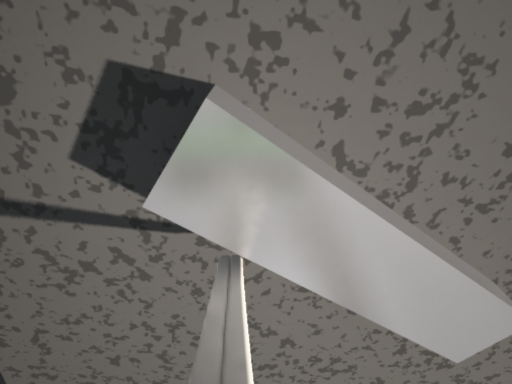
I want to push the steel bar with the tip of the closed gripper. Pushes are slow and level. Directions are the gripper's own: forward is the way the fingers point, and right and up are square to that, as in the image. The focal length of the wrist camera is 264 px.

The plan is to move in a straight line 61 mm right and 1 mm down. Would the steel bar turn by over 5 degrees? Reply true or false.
true

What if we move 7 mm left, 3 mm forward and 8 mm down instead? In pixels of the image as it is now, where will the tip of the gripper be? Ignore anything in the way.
[217, 267]

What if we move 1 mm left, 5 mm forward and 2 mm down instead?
[229, 252]

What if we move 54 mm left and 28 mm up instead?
[91, 210]

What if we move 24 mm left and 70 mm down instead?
[196, 347]

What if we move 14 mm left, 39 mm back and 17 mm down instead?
[188, 372]

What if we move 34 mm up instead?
[225, 193]
